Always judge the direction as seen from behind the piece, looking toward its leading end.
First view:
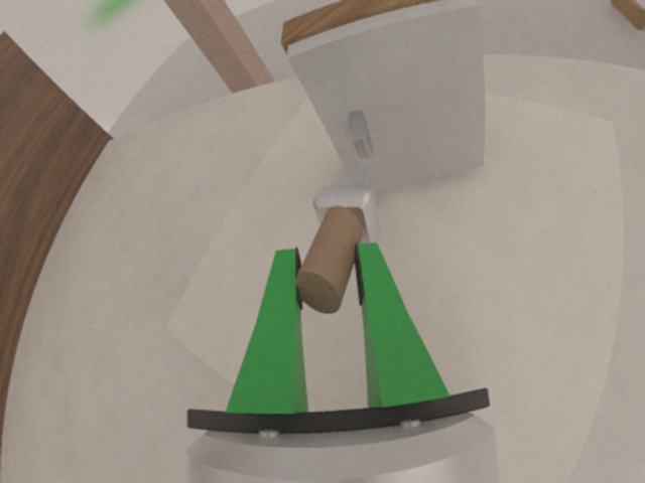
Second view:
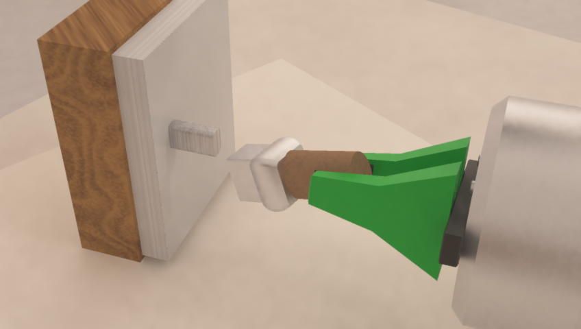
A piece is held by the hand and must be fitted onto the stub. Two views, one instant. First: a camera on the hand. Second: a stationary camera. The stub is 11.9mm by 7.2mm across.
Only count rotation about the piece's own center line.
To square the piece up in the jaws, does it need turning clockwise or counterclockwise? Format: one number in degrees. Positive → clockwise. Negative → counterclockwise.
+12

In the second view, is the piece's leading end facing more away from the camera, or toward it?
away
